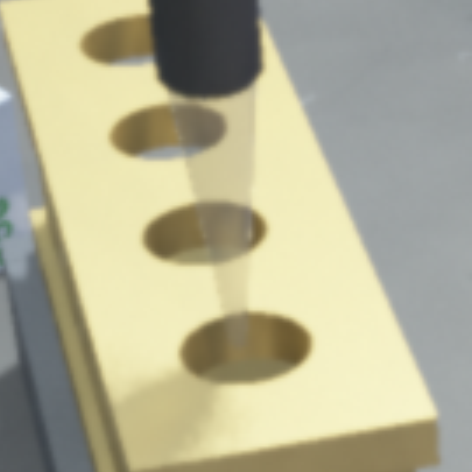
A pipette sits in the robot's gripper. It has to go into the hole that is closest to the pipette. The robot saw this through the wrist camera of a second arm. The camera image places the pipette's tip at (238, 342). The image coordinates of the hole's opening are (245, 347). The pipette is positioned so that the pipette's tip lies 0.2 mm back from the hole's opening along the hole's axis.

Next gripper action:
It's lined up and straight, so push it straight in.
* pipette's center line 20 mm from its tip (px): (222, 185)
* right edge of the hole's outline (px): (313, 340)
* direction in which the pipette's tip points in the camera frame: [0.08, 0.82, 0.57]
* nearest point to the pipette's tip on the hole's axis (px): (245, 346)
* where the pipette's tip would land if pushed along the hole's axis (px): (238, 343)
